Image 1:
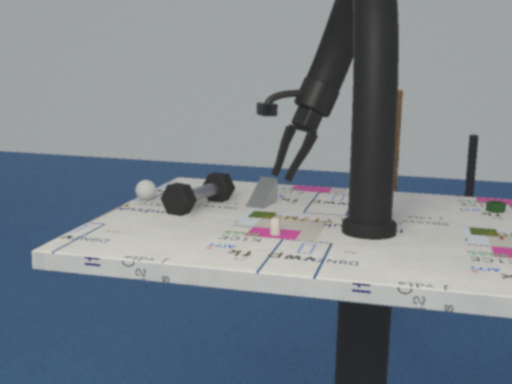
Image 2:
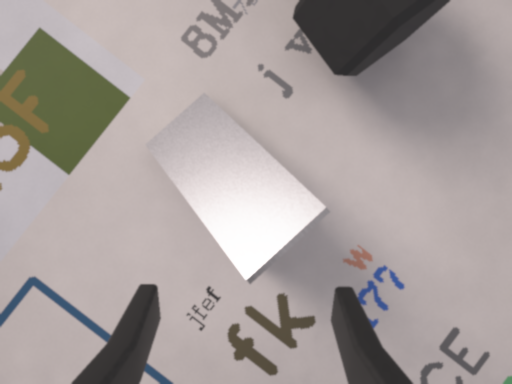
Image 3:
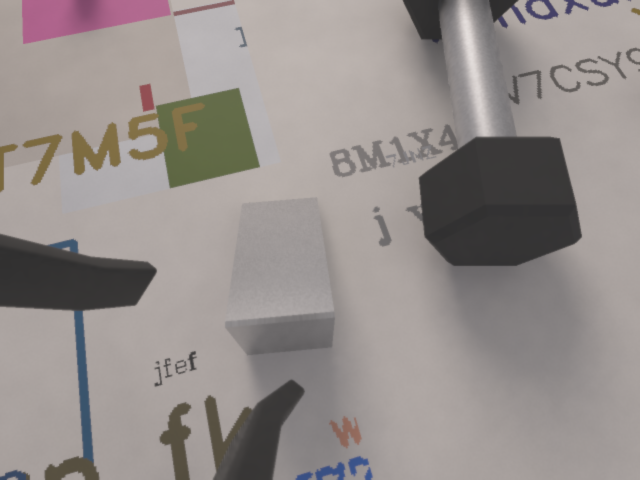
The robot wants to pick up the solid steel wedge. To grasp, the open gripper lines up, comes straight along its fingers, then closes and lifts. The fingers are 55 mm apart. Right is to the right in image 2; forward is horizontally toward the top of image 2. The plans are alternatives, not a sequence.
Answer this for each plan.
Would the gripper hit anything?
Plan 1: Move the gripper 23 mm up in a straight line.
No
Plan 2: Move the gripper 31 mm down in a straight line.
No
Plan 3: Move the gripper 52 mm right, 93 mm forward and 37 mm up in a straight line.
No
